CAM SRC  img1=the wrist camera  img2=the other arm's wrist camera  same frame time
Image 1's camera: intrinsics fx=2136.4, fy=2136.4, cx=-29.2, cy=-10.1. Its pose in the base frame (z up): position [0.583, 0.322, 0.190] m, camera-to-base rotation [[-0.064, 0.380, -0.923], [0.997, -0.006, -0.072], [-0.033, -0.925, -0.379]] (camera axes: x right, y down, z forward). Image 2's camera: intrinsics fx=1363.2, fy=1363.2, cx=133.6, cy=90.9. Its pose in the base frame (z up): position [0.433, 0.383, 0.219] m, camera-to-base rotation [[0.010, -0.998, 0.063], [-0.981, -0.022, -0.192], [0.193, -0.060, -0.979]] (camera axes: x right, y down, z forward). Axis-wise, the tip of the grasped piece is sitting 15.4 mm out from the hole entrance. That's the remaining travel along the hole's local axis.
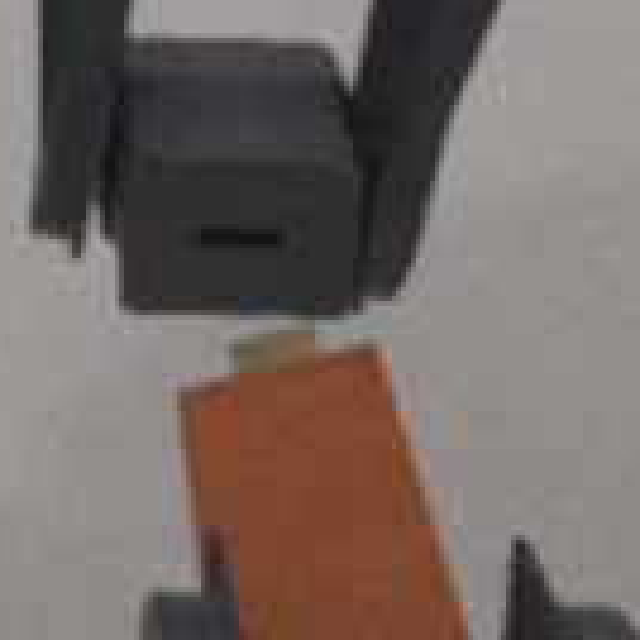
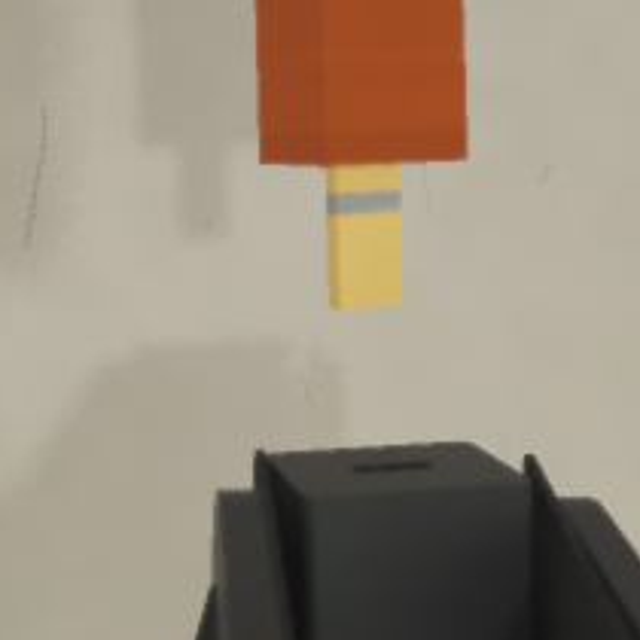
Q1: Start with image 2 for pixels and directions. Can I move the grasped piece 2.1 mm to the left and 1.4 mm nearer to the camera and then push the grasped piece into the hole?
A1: No. That move goes the wrong way. Twist the grasped piece 18° clockwise, as seen from its tail end. Move the grasped piece 2.1 mm to the right and 1.4 mm nearer to the camera. Then slide it straight in.
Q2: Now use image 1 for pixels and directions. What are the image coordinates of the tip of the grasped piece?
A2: (273,340)
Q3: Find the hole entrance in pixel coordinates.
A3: (240,240)
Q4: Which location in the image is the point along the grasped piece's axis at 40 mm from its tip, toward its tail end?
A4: (337,624)
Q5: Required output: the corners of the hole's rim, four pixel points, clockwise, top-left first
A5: (198,229), (282,231), (281,251), (197,248)
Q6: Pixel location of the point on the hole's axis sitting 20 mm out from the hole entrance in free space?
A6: (262,346)
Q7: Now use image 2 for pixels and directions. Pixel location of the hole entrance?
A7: (392,466)
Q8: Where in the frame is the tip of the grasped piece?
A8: (366,306)
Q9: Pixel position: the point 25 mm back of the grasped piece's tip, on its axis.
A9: (359,52)
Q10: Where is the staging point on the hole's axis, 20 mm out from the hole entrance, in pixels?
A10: (386,260)
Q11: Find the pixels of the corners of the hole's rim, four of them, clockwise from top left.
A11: (349,466), (427,461), (434,467), (356,472)
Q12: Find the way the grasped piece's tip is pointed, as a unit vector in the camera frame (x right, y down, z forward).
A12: [0.03, 1.00, -0.01]
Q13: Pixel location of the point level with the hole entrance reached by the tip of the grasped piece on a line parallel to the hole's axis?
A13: (370,462)
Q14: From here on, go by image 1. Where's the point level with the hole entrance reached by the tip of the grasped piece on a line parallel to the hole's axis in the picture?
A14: (255,259)
